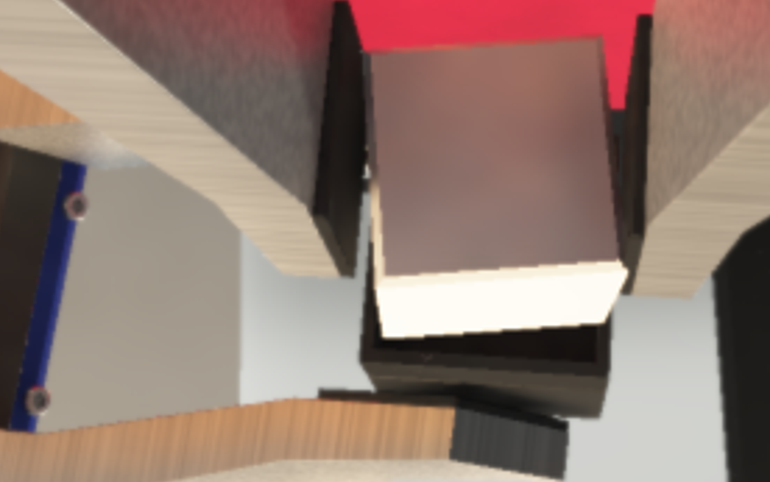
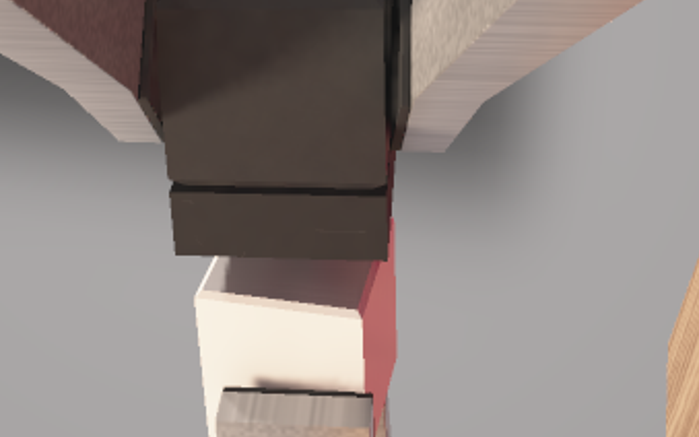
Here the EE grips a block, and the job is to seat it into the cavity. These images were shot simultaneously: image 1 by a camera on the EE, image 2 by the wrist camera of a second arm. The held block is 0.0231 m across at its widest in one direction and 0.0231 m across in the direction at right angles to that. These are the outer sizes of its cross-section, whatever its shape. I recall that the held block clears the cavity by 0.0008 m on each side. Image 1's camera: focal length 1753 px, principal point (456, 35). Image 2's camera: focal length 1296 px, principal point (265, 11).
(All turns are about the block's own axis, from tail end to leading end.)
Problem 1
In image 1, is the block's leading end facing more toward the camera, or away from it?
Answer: away
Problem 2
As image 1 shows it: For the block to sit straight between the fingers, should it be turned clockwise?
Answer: yes
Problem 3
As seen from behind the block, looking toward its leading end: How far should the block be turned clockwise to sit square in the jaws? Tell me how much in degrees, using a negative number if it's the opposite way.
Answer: 8
